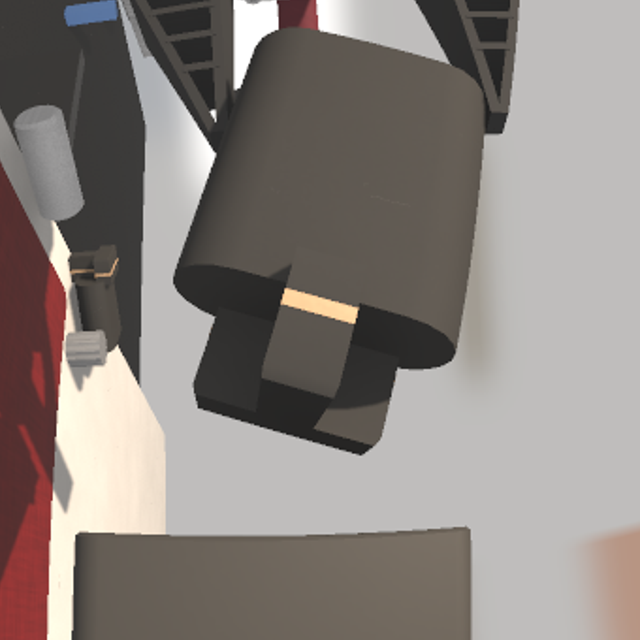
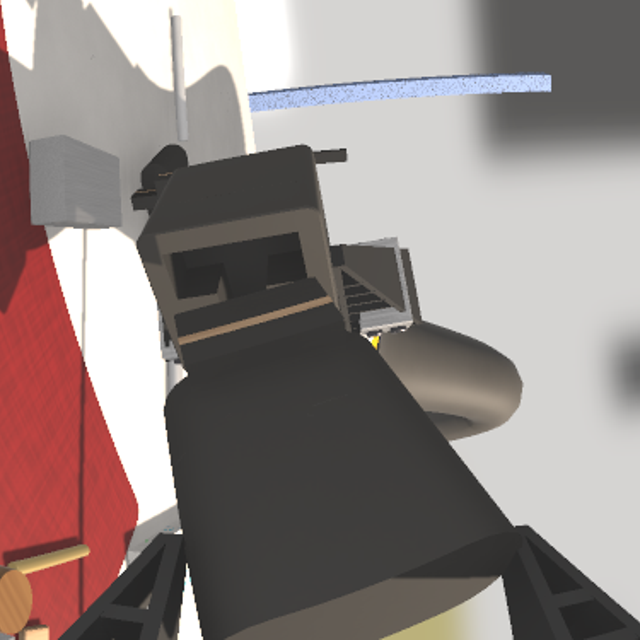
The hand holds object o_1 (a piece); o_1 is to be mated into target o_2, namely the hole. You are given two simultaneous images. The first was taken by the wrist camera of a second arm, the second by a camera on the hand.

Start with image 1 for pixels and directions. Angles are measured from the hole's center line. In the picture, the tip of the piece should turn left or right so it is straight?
right

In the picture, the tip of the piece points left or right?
left

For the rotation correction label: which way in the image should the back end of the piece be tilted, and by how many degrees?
Left, 17.1°

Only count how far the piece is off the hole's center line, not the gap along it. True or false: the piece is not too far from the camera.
True

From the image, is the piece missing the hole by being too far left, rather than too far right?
No
